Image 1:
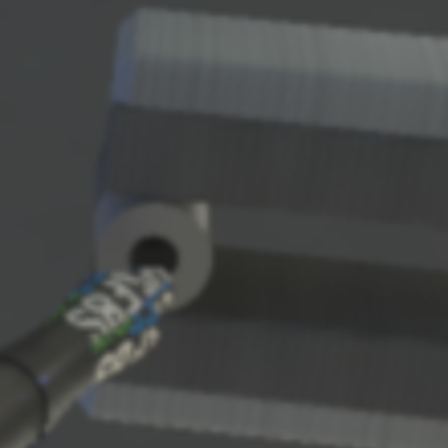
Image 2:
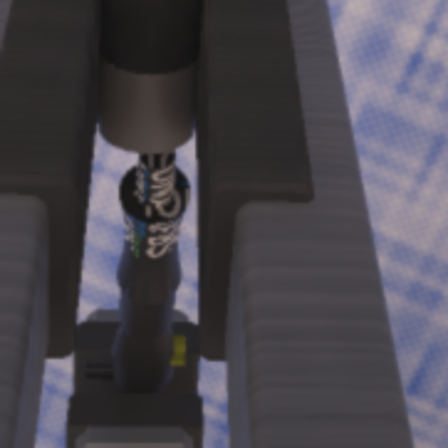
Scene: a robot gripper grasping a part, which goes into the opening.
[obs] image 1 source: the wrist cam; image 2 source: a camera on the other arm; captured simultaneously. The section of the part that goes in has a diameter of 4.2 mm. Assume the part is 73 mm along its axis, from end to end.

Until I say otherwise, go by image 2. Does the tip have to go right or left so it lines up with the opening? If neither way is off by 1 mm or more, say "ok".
Left
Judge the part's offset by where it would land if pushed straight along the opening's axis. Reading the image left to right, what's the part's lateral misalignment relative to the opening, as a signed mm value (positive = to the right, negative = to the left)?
+1 mm
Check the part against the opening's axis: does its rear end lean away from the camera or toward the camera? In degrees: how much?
Away, 25 deg
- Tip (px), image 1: [152, 287]
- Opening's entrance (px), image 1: [153, 259]
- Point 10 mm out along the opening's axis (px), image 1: [156, 302]
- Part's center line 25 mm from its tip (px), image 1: [29, 382]
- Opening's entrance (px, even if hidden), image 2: [146, 126]
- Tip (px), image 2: [157, 152]
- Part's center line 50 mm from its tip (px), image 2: [145, 336]
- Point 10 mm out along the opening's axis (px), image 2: [143, 201]
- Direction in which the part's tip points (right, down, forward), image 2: [0.10, -0.62, -0.78]
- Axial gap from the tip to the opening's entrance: 3 mm
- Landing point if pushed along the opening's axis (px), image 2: [158, 126]
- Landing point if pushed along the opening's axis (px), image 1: [151, 272]
